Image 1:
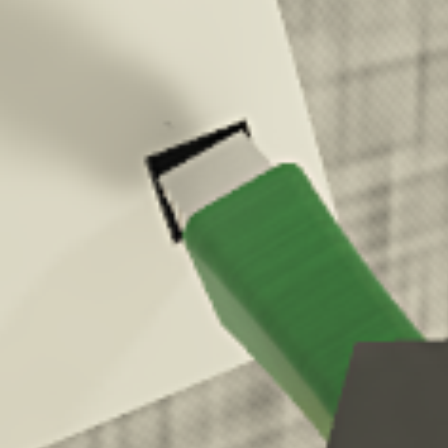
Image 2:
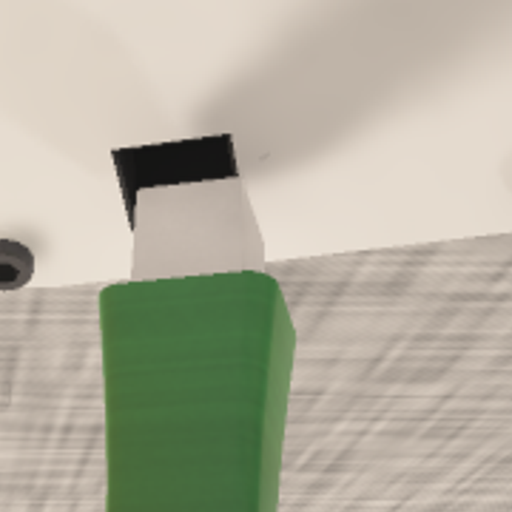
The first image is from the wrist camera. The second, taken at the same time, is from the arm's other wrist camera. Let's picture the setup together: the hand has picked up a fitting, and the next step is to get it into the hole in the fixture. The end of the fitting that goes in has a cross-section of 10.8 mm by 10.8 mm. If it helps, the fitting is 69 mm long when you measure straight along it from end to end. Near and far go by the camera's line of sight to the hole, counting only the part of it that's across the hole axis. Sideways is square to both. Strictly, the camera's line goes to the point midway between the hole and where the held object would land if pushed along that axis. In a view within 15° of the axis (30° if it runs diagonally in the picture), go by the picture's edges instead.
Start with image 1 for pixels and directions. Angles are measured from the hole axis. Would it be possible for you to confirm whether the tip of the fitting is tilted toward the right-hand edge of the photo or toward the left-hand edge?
It is tilted toward the left-hand edge.
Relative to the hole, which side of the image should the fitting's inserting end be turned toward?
Right
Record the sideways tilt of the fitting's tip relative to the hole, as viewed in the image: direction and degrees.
Left, 7°
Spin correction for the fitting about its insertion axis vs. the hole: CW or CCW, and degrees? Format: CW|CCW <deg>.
CW 5
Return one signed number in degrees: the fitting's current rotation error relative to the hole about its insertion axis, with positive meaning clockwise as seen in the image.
-5
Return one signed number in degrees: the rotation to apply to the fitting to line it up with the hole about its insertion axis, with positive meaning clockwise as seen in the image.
5
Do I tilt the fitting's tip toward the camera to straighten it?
No.
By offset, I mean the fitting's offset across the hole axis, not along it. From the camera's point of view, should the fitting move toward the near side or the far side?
Toward the far side.
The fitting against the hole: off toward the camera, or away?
toward the camera
